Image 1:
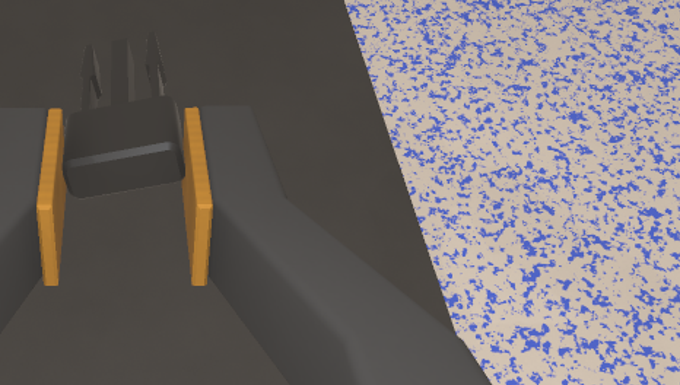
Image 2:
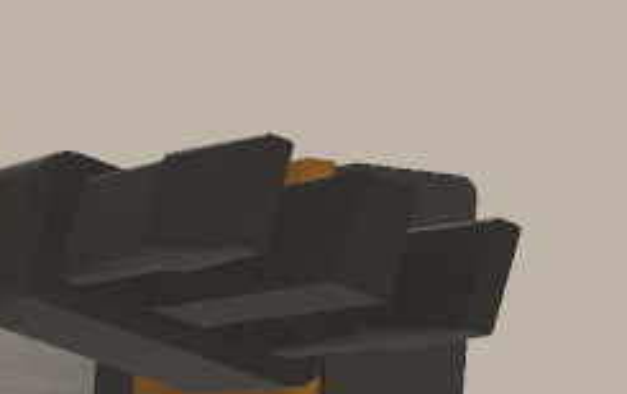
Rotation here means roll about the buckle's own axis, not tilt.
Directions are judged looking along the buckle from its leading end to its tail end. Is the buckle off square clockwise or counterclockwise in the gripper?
clockwise
